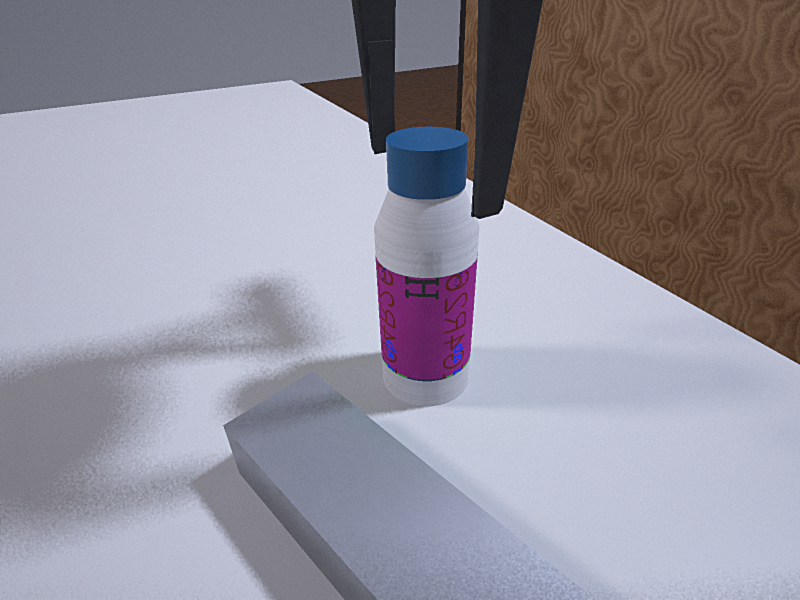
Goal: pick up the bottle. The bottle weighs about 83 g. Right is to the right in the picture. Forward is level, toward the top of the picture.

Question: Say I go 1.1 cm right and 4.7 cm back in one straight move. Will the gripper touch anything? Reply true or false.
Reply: true
